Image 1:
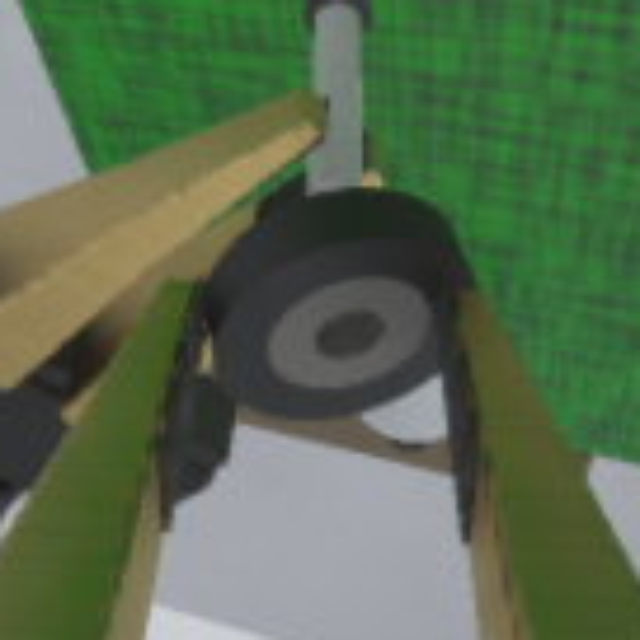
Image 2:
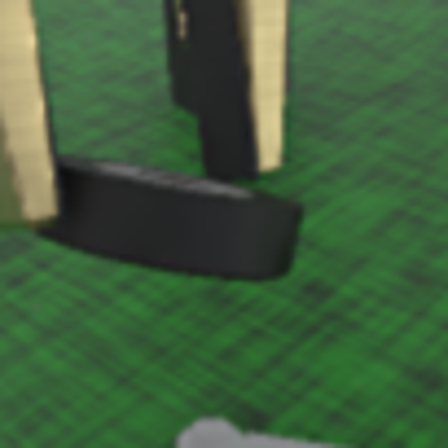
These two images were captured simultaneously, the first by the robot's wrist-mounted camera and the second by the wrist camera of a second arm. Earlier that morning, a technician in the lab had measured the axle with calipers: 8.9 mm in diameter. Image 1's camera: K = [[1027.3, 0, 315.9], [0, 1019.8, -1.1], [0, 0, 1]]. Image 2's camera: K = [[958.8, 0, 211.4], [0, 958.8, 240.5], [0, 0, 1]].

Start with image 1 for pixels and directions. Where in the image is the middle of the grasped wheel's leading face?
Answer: [332, 278]
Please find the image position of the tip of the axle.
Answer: [334, 211]
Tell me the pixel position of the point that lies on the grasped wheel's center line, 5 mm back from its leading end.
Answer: [341, 308]
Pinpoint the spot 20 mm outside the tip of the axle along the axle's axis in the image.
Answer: [333, 315]
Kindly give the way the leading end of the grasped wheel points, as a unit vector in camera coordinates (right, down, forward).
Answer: [-0.23, -0.55, 0.80]
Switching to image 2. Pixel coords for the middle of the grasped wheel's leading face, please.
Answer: [159, 249]
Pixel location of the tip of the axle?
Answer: [211, 427]
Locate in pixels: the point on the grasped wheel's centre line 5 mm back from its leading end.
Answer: [166, 211]
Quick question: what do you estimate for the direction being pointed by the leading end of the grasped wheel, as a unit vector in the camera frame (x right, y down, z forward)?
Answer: [-0.19, 0.97, 0.12]
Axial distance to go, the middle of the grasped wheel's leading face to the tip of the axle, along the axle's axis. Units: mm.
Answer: 21.8 mm
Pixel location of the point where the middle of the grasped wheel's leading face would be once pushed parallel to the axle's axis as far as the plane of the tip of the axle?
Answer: [161, 403]
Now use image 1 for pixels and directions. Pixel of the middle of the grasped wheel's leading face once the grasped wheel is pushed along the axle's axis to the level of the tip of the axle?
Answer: [334, 165]
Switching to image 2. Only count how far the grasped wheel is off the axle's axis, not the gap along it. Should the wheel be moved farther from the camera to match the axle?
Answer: No
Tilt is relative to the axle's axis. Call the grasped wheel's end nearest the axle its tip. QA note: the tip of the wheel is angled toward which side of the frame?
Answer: Left
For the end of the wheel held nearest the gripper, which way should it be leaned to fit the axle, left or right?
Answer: left
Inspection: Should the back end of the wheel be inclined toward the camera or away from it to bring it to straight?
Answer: The back end should be inclined 9.4° toward the camera.
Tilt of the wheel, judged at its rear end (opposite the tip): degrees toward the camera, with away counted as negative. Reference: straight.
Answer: -9.4°
